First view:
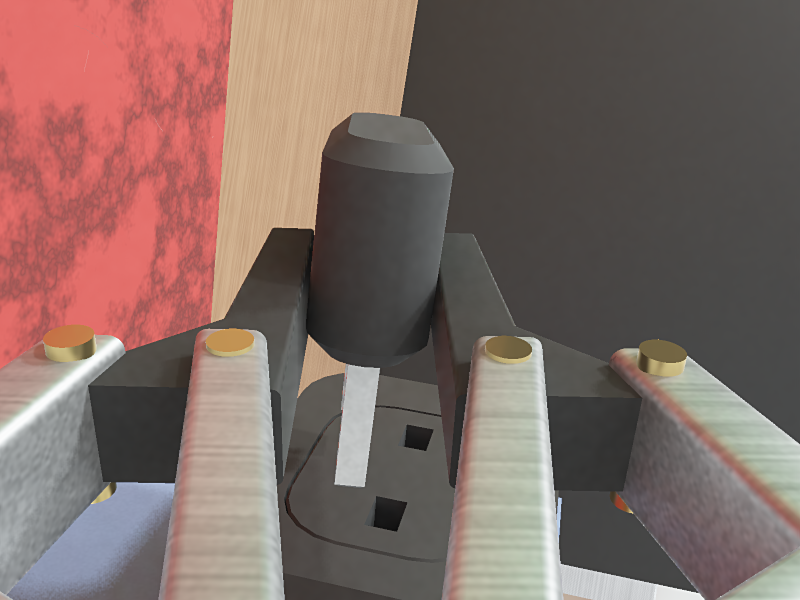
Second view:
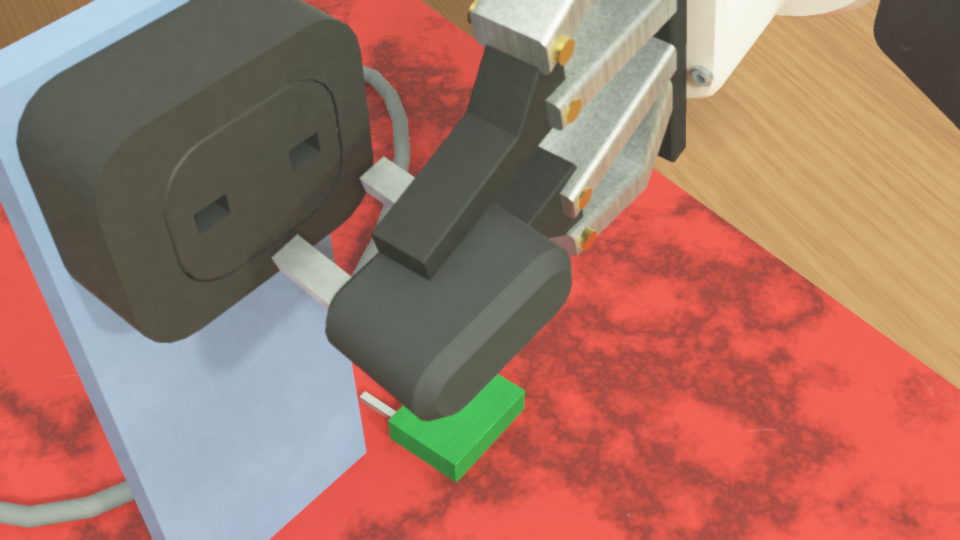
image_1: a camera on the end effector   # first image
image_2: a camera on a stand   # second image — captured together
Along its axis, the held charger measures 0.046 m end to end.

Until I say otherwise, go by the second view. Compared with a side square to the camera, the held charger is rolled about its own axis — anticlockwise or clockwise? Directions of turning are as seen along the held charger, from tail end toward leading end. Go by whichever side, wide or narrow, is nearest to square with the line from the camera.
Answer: clockwise

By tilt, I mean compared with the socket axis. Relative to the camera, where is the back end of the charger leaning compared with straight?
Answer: Toward the camera

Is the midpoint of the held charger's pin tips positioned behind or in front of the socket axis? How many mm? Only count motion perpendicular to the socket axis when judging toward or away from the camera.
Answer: behind, 9.8 mm

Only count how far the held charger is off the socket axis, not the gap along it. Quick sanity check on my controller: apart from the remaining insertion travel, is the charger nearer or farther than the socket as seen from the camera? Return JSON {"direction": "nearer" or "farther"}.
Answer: {"direction": "farther"}

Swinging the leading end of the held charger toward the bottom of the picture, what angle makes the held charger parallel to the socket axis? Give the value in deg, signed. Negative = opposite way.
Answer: 3

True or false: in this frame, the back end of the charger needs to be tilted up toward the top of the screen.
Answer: True

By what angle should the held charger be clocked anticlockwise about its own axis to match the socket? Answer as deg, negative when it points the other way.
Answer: -14
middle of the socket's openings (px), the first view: (402,472)
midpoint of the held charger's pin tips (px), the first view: (351,437)
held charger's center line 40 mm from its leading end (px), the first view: (383,172)
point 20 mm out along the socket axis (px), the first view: (413,361)
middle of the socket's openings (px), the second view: (259,182)
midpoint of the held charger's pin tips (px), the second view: (330,211)
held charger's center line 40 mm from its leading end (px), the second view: (480,323)
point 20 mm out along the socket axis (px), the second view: (336,232)
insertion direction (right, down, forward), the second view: [-0.75, -0.47, 0.47]
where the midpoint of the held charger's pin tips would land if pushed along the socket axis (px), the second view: (295,188)
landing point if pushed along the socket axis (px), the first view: (348,490)

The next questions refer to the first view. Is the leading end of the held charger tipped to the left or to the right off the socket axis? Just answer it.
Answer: left
